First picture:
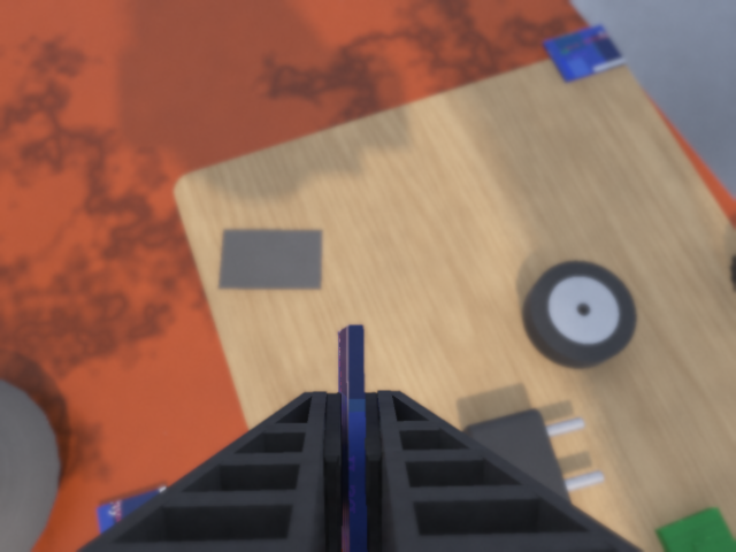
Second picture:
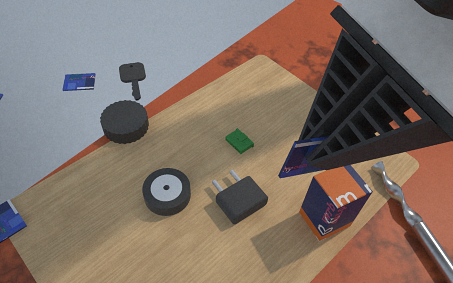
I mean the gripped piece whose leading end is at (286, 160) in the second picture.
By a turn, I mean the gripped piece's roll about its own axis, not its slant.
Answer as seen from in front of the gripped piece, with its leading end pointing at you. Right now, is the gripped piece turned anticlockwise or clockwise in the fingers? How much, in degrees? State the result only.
Anticlockwise, 4°

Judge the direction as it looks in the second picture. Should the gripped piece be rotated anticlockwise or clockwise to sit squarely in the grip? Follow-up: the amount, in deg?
Clockwise, 4°

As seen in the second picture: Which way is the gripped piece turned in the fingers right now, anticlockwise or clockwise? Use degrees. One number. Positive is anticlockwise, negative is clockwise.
4

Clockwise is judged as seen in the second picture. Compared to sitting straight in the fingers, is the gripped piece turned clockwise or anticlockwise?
Anticlockwise
